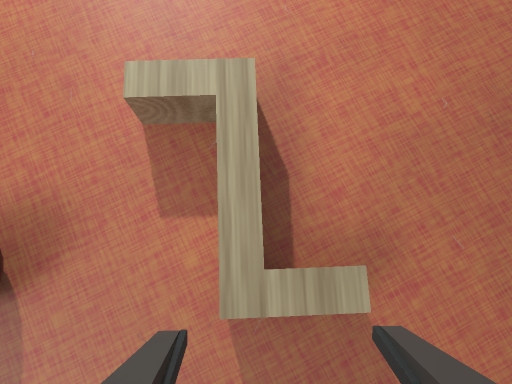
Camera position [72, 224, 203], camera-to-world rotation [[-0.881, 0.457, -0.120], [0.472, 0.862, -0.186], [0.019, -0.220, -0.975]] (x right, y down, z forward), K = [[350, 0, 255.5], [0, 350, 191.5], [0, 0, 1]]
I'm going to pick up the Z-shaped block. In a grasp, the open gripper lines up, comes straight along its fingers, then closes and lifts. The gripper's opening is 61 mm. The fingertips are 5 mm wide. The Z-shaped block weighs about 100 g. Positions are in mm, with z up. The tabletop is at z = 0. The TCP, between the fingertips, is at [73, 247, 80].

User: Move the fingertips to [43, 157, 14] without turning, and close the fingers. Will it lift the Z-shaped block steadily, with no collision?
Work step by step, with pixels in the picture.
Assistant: Open fingertips: [185, 141] and [291, 140]
Their height above the table: 14 mm
Way in: clear.
The fingers overlap it by 23 mm from their tips.
Width at the pads: 21 mm
Once gripped, the pads press on it head-on.
Weight: about 100 g
Center of mass: [239, 185]
The pads can hold that.
Answer: Yes

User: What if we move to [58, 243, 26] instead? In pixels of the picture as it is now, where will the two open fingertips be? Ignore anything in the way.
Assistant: [229, 293] and [354, 290]

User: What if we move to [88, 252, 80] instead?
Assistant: [151, 373] and [340, 369]

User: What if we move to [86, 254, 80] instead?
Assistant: [160, 376] and [349, 372]

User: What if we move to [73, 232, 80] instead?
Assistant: [168, 294] and [348, 290]

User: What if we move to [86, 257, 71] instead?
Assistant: [169, 377] and [344, 373]

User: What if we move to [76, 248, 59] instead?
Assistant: [190, 332] and [347, 329]

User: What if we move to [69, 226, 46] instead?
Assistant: [188, 272] and [327, 270]
